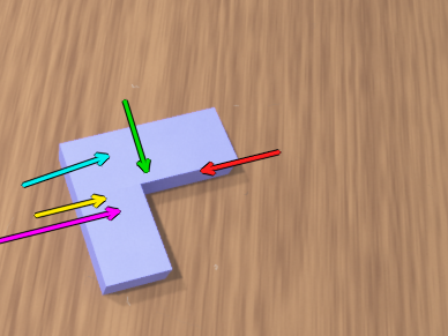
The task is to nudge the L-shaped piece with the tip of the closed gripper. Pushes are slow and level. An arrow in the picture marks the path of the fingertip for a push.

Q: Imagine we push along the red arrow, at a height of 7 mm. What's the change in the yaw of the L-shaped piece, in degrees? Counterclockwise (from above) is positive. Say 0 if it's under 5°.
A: 0

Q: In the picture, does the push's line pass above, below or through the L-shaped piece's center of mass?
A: Through it

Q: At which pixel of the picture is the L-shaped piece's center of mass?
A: (137, 186)

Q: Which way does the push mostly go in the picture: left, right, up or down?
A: left
